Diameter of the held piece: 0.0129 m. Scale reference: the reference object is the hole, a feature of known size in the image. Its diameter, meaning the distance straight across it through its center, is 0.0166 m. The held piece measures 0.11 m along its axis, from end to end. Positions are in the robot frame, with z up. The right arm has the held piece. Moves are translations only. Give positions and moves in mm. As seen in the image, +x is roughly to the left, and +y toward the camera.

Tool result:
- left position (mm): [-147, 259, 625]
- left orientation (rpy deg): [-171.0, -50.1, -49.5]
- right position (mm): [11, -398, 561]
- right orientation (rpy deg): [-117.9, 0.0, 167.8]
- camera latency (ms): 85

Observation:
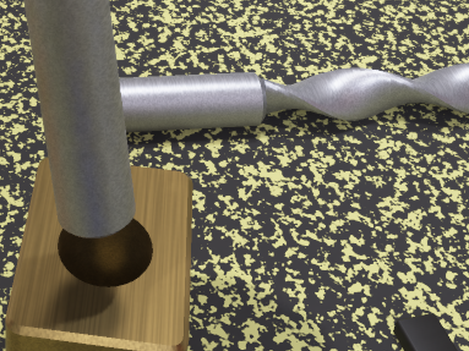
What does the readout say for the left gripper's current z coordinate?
625 mm
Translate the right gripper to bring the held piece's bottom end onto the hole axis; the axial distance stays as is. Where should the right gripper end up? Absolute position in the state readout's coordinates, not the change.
[10, -402, 561]
